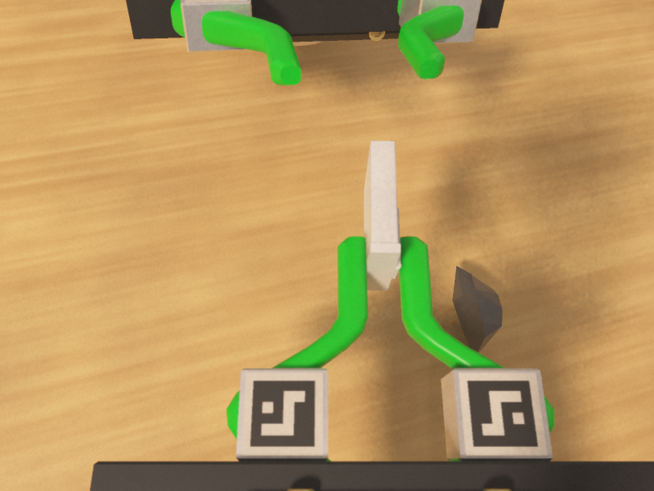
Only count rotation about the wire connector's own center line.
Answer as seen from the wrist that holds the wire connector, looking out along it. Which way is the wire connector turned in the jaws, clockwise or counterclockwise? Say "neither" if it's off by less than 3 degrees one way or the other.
neither
